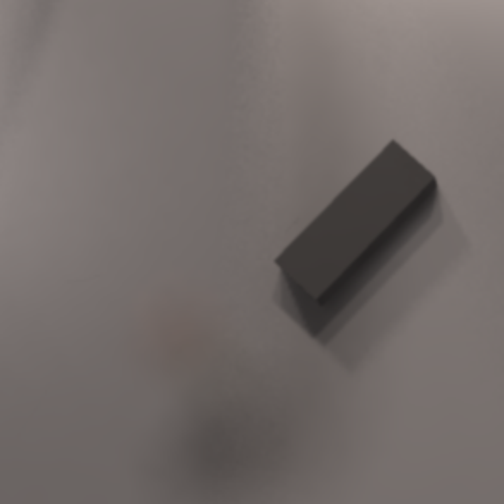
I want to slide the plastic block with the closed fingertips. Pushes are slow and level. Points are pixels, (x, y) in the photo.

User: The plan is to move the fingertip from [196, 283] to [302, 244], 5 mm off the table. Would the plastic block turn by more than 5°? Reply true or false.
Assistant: true
